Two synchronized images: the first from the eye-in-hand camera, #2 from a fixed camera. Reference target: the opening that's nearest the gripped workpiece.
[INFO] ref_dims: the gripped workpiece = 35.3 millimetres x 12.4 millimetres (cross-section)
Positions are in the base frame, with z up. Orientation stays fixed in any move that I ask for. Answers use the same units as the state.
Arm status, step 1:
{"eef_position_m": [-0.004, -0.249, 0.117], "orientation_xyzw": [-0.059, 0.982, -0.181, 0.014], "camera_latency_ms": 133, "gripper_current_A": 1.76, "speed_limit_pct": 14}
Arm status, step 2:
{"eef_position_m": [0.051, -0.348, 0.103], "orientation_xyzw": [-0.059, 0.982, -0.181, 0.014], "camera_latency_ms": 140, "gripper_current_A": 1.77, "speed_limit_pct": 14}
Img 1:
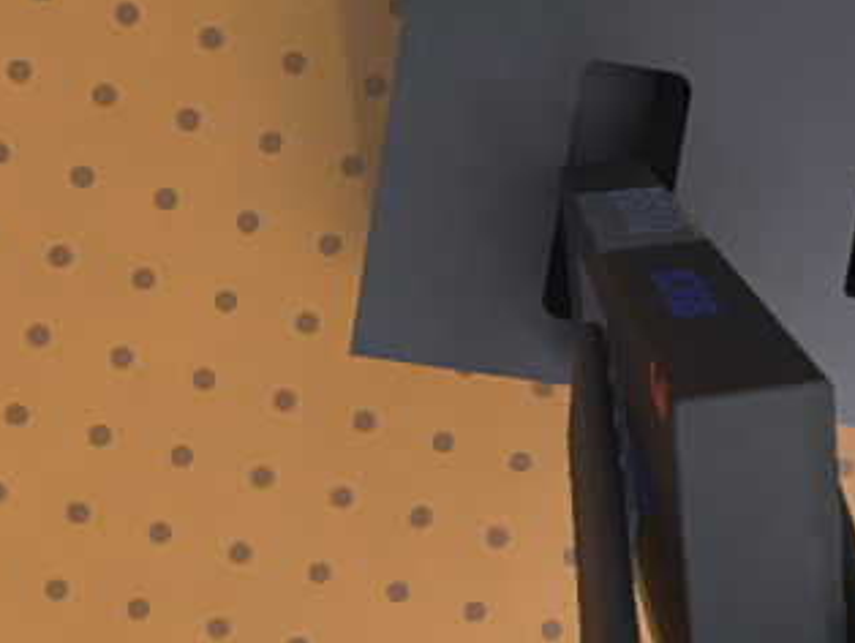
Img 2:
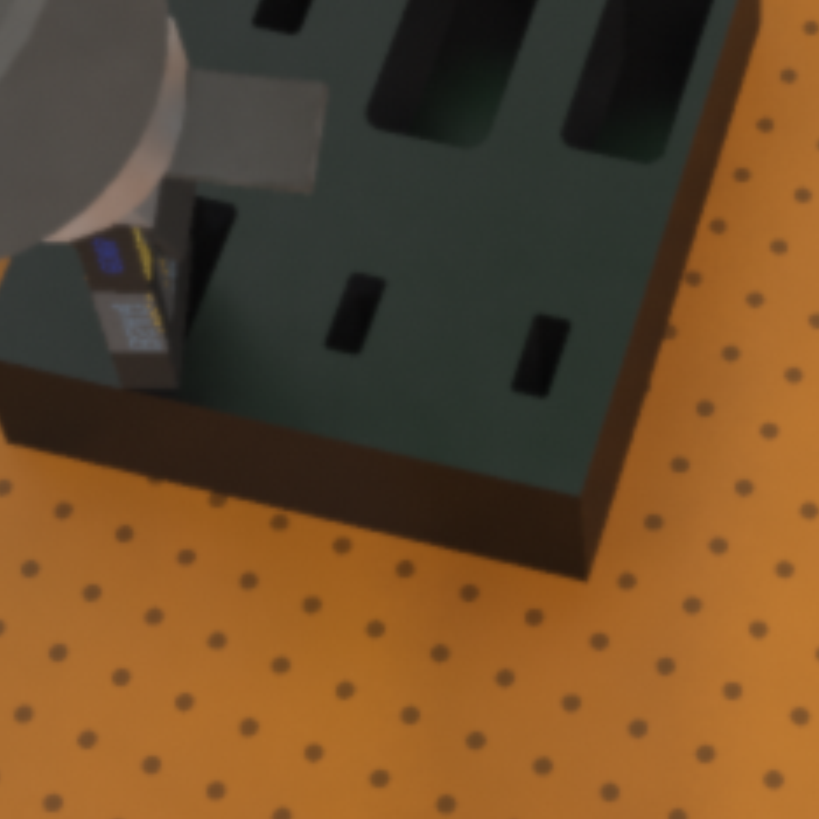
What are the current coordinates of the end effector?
[0.051, -0.348, 0.103]
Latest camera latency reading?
140 ms
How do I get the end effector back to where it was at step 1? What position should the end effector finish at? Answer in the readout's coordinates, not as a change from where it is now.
[-0.004, -0.249, 0.117]
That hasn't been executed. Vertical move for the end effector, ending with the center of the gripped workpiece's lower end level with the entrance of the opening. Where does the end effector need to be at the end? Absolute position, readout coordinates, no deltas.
[0.051, -0.348, 0.101]
